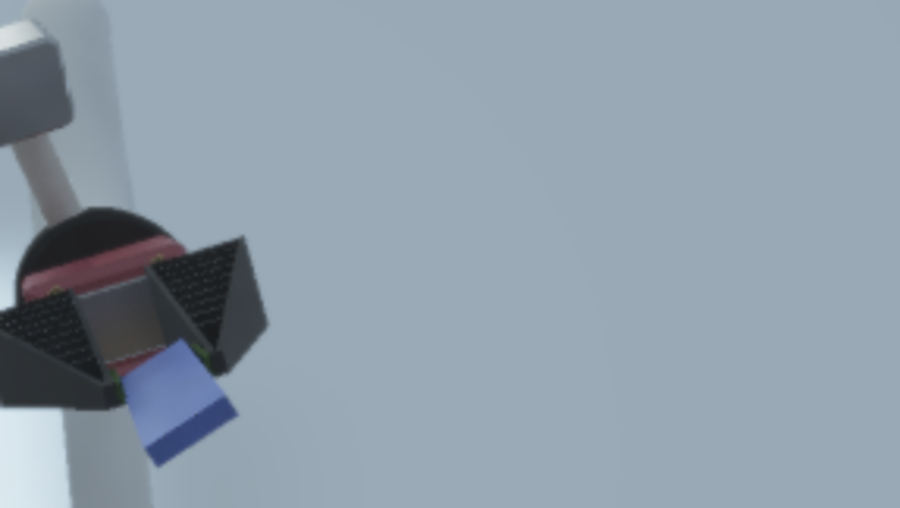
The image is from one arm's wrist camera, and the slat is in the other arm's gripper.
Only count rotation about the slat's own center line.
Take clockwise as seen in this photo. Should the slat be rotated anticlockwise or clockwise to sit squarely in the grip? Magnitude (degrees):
Clockwise, 16.9 degrees
